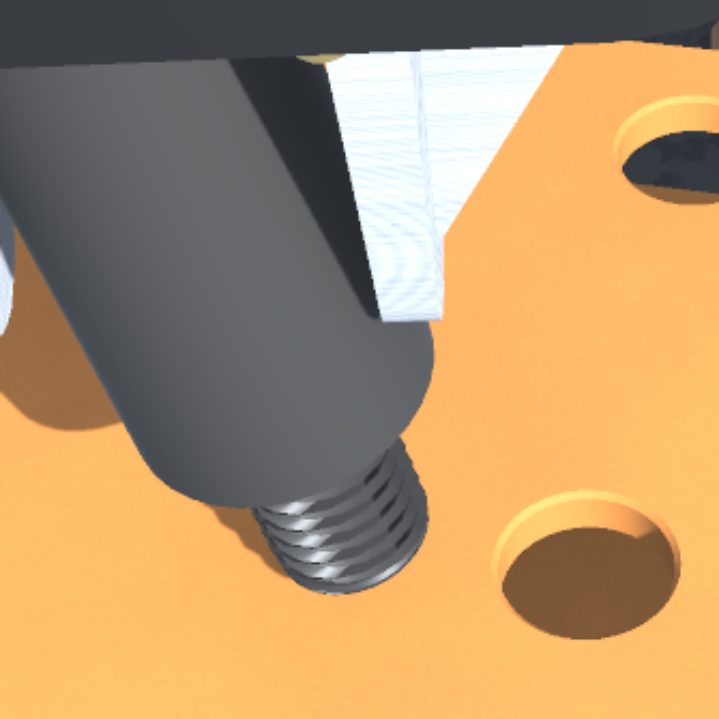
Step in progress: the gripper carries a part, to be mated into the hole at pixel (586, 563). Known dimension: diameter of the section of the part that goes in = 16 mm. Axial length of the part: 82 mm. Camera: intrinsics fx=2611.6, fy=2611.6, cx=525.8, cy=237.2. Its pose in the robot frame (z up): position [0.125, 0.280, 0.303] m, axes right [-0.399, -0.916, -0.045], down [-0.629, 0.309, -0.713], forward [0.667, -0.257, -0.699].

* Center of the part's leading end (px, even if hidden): (354, 532)
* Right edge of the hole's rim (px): (674, 554)
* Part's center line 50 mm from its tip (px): (187, 181)
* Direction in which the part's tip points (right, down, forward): [0.23, 0.67, 0.71]
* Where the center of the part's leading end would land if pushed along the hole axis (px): (357, 560)

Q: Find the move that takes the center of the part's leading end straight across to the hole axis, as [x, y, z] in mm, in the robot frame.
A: [-10.1, -20.2, 0.0]

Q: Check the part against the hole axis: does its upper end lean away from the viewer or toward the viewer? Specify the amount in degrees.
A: Toward, 1°

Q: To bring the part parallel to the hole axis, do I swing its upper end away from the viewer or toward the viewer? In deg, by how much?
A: Away, 1°

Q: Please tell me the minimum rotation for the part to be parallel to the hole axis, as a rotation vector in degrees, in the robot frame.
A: [11, -2, 0]

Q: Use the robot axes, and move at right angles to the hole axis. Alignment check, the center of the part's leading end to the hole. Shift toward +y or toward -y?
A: -y

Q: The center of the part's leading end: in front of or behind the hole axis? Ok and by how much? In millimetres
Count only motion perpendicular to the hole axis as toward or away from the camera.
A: Behind, 3 mm

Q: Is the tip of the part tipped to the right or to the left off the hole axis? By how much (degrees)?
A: Right, 11°
